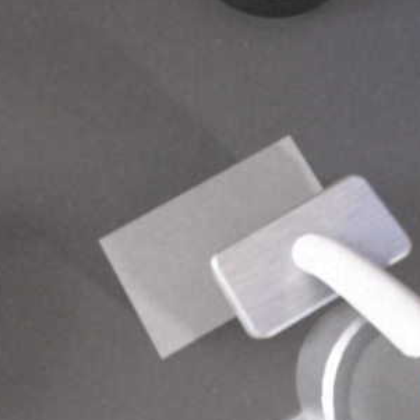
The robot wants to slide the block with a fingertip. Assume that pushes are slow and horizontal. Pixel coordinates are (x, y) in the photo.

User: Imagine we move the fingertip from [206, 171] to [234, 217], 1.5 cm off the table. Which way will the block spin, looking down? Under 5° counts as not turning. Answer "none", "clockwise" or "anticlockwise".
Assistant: clockwise
